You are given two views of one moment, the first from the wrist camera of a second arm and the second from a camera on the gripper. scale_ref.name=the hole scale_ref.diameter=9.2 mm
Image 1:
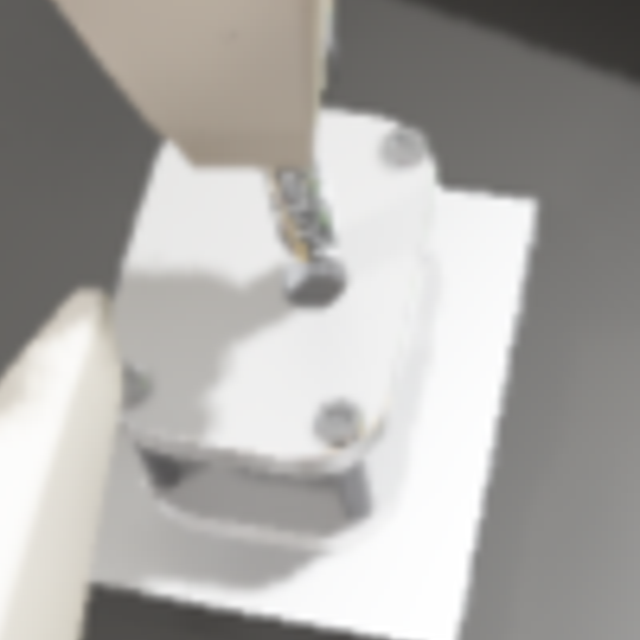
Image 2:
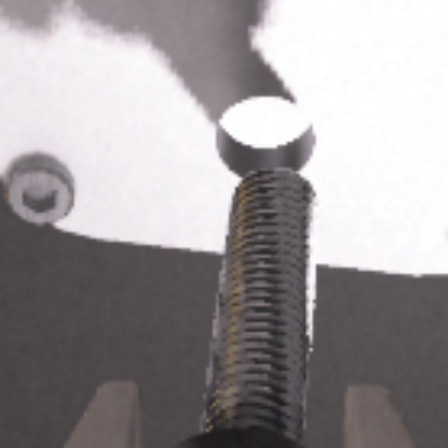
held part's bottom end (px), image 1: (310,237)
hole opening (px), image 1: (314,280)
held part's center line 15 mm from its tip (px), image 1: (296,180)
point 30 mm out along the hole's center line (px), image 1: (288,155)
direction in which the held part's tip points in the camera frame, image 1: [0.04, 0.41, 0.91]
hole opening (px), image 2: (265,140)
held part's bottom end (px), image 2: (275,202)
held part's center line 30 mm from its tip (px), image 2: (253,417)
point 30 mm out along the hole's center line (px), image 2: (266,337)
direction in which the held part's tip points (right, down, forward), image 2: [0.07, -0.63, 0.77]
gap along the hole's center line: 10 mm
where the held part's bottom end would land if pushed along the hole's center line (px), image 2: (274,144)
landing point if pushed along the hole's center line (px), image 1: (318,274)

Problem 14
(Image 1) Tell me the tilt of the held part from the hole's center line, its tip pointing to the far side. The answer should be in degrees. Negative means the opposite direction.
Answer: 3

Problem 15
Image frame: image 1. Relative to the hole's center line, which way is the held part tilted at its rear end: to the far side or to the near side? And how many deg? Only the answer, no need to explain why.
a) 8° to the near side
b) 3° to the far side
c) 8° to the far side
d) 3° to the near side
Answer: d

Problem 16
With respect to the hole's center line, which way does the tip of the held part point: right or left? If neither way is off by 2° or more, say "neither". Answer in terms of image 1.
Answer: neither

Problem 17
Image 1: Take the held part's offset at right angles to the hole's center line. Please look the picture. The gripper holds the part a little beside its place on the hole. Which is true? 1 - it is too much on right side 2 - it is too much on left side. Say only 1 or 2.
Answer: 1

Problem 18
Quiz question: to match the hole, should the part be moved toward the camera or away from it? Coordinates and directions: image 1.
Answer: Toward it

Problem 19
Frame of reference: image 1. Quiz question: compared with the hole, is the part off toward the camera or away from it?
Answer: Away from it

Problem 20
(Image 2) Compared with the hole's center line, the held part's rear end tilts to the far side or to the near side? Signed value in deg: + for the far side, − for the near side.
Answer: 0
